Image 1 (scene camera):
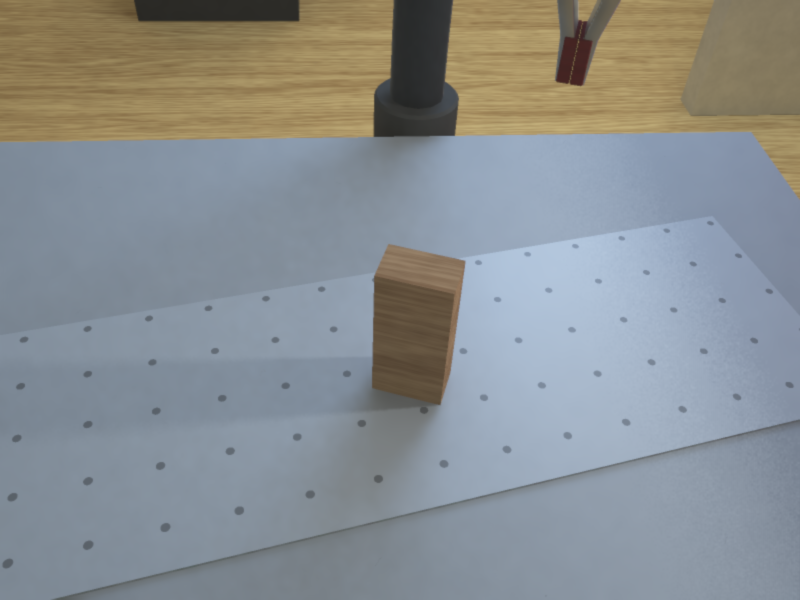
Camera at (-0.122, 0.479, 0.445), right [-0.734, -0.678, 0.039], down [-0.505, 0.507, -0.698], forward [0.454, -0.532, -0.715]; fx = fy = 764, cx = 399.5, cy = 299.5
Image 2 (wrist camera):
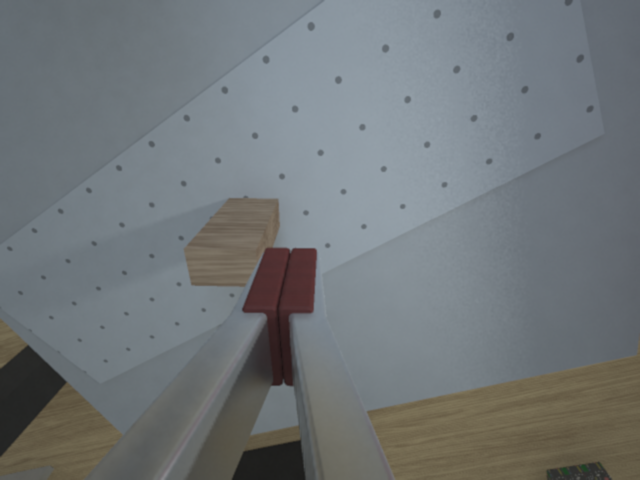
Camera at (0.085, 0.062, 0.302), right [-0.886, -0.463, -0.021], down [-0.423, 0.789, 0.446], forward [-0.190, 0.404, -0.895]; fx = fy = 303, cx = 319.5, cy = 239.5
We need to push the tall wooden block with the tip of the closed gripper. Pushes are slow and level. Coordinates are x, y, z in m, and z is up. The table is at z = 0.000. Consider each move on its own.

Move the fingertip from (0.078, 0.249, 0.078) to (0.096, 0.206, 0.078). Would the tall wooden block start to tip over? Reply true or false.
true

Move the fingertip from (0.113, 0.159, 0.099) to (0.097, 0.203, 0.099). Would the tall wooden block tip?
Yes.
